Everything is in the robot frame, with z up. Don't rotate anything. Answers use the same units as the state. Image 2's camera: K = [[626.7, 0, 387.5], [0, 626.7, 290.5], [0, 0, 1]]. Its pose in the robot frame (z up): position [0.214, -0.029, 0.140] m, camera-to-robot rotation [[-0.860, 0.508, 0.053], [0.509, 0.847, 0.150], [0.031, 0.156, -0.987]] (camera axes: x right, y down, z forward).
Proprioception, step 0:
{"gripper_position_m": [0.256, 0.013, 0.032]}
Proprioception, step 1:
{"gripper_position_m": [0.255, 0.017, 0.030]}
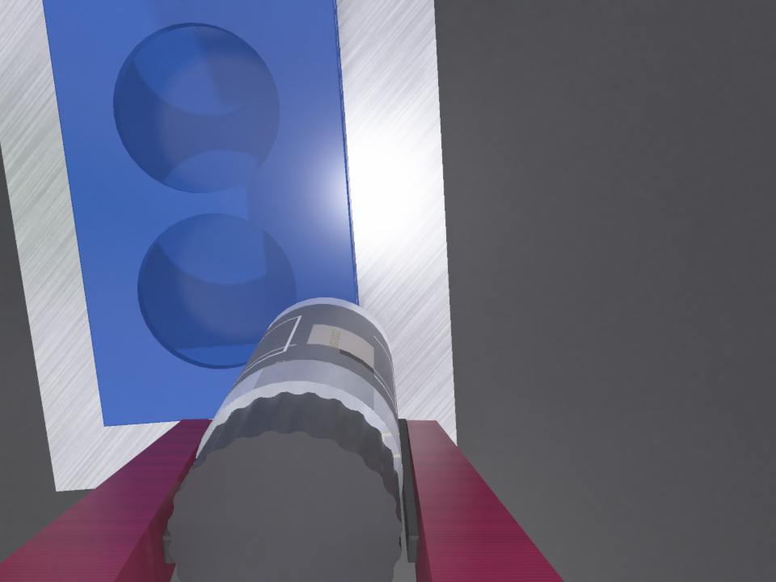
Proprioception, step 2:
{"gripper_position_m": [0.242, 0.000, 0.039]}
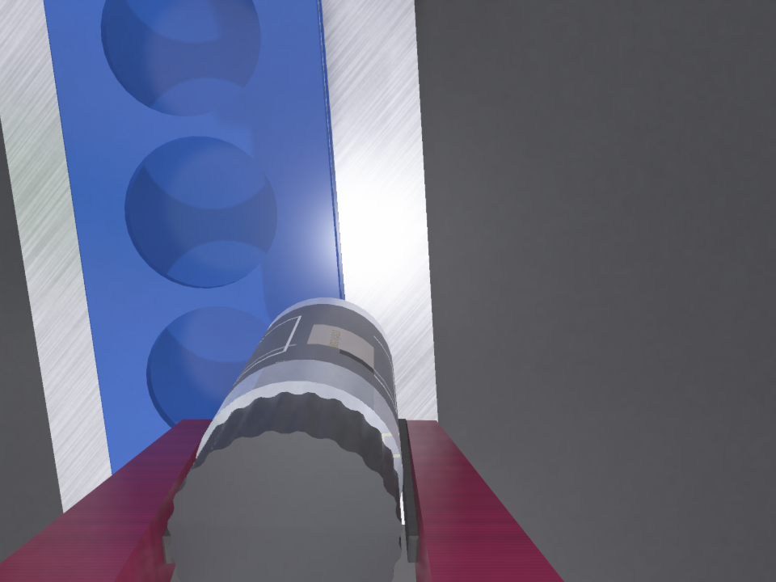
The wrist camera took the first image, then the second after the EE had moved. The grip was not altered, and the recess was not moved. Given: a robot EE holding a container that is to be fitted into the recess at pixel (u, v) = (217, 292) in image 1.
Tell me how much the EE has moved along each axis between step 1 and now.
[-0.013, -0.017, 0.009]

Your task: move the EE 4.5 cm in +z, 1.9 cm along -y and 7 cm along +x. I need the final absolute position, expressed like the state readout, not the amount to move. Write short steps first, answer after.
Now at [0.242, 0.000, 0.039]
Move by [0.070, -0.019, 0.045]
x: 0.242 + 0.070 = 0.312
y: 0.000 - 0.019 = -0.019
z: 0.039 + 0.045 = 0.084
So: [0.312, -0.019, 0.084]
